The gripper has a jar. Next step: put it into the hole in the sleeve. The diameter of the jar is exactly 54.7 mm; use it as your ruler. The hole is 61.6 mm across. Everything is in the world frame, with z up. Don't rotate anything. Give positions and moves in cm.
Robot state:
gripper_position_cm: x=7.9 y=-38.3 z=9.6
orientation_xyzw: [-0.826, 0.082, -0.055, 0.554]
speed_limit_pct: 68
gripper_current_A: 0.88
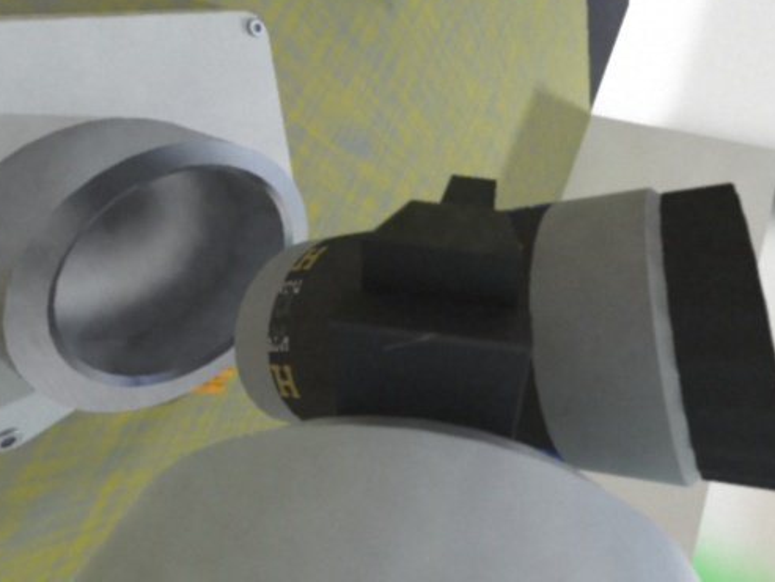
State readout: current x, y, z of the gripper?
x=7.9 y=-38.3 z=9.6
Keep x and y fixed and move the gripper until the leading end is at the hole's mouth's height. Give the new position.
x=7.9 y=-38.3 z=6.9
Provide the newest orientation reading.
[-0.826, 0.082, -0.055, 0.554]
